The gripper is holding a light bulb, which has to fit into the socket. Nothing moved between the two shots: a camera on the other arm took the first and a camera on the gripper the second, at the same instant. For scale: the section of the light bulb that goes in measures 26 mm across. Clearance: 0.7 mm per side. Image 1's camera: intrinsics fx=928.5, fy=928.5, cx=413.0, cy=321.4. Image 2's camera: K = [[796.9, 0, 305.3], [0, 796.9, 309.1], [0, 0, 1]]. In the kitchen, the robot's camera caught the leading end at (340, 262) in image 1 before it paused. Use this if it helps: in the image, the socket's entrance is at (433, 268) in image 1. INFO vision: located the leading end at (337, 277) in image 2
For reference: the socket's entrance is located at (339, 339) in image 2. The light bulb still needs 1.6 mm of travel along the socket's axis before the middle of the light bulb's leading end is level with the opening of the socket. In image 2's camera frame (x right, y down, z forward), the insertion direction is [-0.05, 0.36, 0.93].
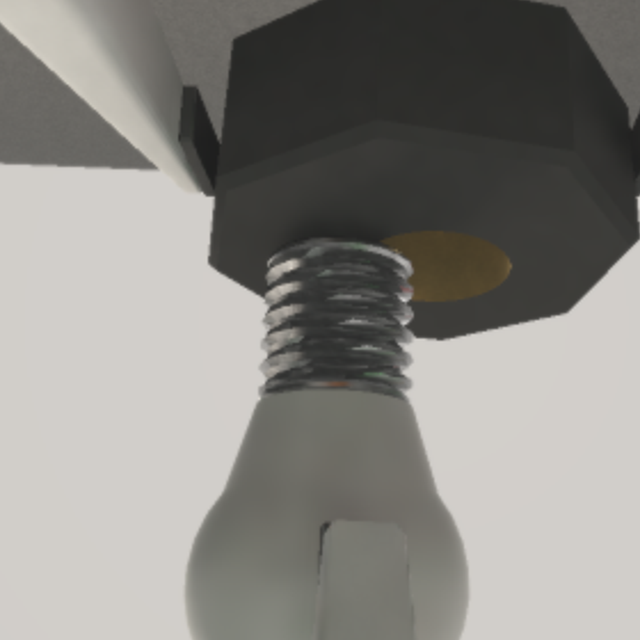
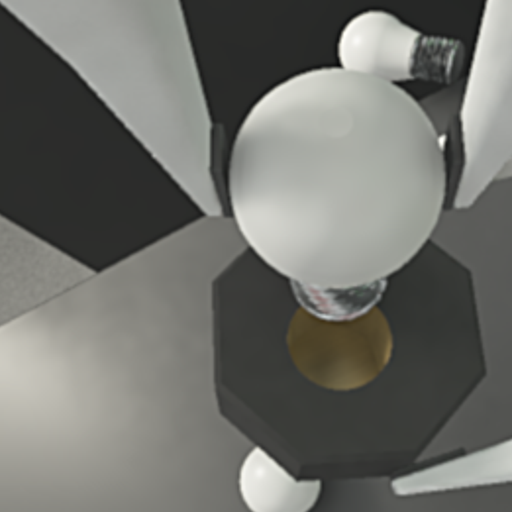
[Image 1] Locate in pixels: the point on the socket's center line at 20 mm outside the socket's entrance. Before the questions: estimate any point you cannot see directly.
(433, 373)
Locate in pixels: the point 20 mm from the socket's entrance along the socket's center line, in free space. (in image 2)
(347, 311)
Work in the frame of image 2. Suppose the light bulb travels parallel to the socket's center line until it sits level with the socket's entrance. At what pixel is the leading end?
(337, 279)
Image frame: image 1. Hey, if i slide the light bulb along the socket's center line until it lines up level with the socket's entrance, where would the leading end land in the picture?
(340, 254)
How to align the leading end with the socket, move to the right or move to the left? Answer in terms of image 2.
right
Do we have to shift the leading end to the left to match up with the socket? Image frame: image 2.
no
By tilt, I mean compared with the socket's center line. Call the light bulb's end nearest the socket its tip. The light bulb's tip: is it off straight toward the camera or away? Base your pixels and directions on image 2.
Away, by 3°.
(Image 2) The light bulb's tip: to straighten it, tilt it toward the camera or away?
Toward, by 3°.
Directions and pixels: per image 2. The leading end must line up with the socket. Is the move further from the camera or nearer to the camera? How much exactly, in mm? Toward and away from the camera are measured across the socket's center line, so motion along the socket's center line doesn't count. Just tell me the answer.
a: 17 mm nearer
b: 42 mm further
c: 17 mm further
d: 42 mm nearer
a
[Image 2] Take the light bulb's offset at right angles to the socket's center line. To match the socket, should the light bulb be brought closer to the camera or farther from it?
Closer
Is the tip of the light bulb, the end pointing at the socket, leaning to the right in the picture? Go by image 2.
Yes
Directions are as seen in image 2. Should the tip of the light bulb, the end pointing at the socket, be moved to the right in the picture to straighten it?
No
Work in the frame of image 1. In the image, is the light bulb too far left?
Yes
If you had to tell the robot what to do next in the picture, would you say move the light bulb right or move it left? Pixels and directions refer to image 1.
I'd say move it right.
